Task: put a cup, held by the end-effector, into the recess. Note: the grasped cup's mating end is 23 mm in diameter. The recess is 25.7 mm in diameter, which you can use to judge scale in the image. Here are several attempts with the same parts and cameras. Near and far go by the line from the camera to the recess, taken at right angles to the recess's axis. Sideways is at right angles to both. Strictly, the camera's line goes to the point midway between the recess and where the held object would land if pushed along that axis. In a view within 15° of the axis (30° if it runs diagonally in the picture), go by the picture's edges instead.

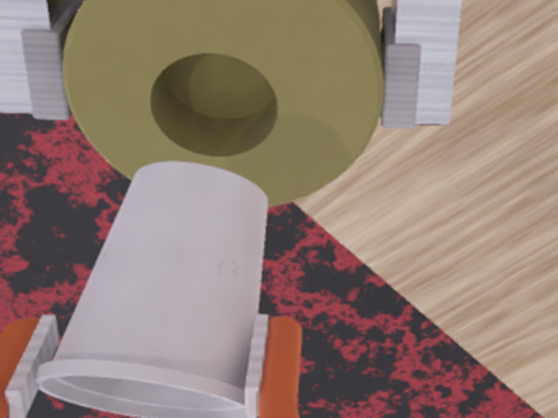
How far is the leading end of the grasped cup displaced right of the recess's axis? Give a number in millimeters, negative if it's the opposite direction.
+1.2

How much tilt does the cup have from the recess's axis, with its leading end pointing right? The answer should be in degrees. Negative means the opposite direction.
+1

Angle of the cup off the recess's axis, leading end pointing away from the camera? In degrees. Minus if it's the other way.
-28
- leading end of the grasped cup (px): [202, 191]
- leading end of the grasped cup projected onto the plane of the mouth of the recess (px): [223, 95]

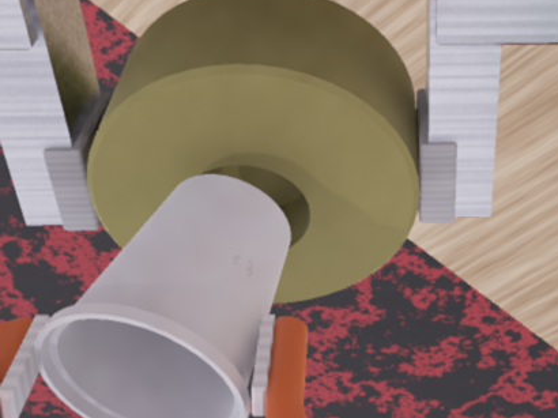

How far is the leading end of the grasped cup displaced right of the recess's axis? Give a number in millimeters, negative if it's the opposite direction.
-2.4

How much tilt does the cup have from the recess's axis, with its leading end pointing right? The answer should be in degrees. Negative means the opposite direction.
+14
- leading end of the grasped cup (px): [230, 222]
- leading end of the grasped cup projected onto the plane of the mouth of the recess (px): [238, 182]

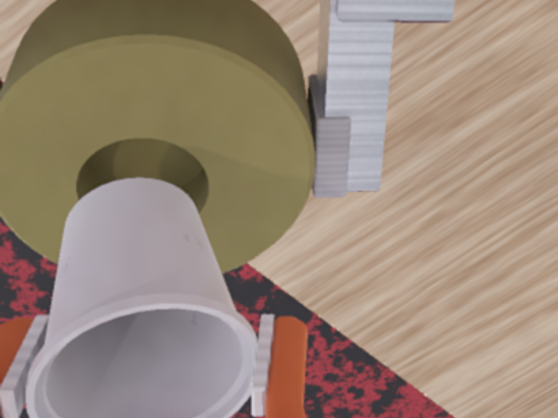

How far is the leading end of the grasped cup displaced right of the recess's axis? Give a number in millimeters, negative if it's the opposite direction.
-1.1

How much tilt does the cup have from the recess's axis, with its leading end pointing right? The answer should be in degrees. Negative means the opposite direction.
-8
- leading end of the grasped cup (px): [133, 228]
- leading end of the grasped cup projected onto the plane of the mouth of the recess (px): [141, 163]

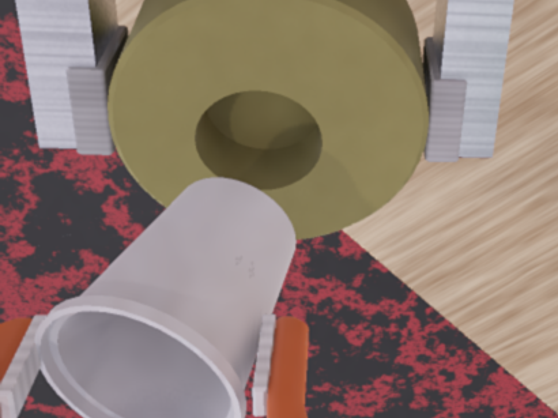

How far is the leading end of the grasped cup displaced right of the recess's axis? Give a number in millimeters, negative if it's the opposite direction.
-1.8

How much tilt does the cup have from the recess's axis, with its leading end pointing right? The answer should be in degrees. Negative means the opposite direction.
+18
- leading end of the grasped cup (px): [236, 227]
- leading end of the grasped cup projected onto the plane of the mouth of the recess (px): [249, 148]

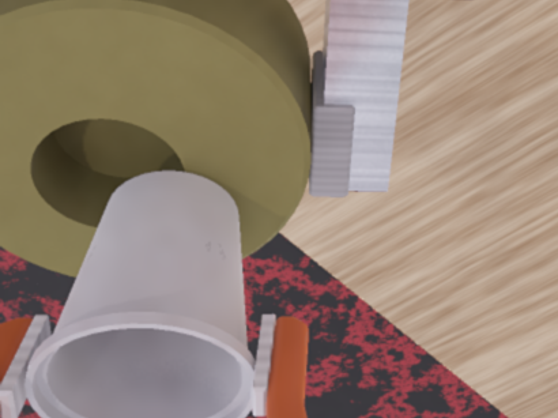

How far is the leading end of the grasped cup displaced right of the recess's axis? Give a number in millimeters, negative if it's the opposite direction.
+12.2

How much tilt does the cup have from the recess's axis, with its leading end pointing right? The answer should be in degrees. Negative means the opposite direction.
-1

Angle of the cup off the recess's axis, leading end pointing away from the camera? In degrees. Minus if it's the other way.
-3
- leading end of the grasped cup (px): [173, 216]
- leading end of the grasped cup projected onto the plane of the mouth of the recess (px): [174, 213]

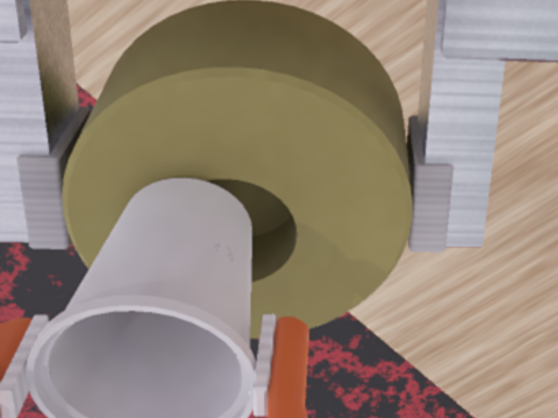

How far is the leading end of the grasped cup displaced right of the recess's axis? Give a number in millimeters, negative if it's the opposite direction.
-7.3

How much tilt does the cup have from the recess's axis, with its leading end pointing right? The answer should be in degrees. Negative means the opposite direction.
+1

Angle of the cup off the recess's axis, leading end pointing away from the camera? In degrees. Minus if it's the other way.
-2
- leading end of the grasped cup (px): [188, 227]
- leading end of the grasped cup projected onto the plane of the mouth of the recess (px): [190, 221]
